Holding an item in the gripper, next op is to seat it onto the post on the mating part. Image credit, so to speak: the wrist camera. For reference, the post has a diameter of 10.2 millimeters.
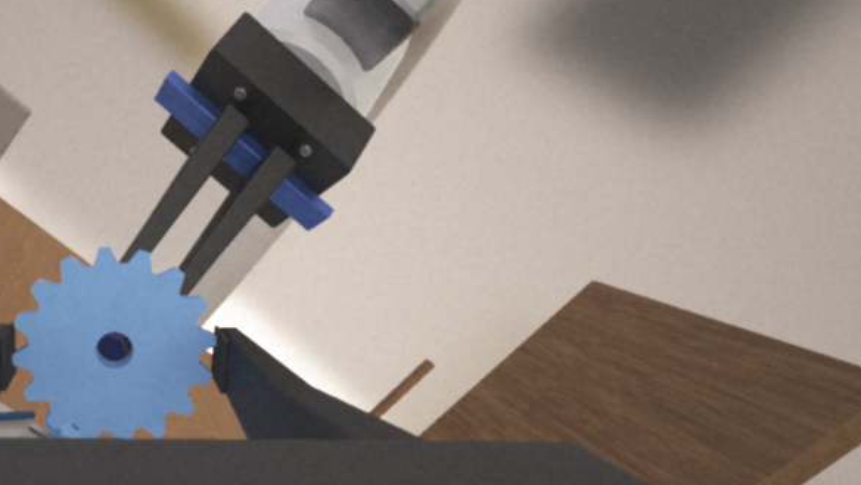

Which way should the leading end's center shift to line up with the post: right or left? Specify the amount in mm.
left, 1.9 mm
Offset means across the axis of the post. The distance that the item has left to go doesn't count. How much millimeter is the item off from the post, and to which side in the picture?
1.9 mm to the right
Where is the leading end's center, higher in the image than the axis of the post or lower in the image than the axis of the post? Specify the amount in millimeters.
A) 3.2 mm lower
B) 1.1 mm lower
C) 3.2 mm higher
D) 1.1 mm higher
C
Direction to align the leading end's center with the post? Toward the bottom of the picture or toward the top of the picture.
down
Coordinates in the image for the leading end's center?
(114, 344)
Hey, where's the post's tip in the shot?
(108, 353)
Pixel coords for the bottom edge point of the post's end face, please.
(108, 370)
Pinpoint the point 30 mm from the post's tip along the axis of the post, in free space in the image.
(106, 379)
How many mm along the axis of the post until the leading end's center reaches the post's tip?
Can't tell exactly when looking along the axis: probably 0 to 11 mm. A side view would help.
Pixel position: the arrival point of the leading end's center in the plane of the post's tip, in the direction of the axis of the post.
(114, 343)
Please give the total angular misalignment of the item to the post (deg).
0°
